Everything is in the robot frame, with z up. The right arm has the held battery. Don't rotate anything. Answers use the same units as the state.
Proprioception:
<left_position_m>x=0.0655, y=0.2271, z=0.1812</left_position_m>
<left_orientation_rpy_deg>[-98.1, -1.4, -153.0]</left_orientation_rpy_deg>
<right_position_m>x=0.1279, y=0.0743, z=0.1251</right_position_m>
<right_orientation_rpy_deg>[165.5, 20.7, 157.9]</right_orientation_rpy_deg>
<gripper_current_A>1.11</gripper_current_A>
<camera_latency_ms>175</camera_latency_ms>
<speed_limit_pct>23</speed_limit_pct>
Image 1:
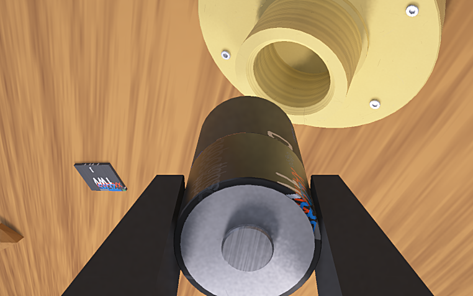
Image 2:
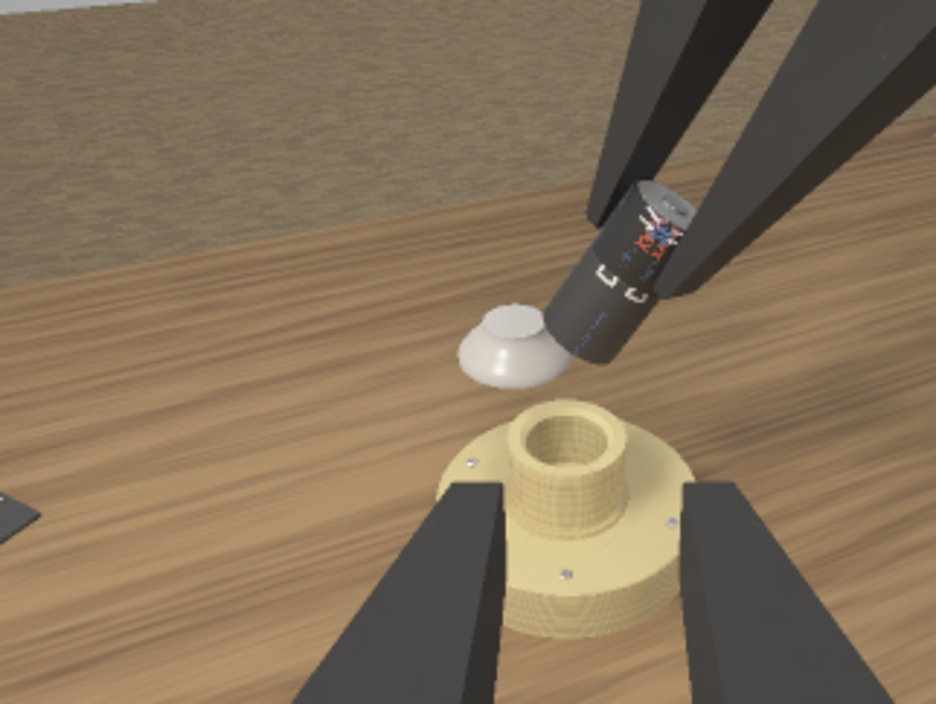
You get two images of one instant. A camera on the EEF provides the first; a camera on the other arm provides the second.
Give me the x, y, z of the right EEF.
x=0.1279, y=0.0743, z=0.1251
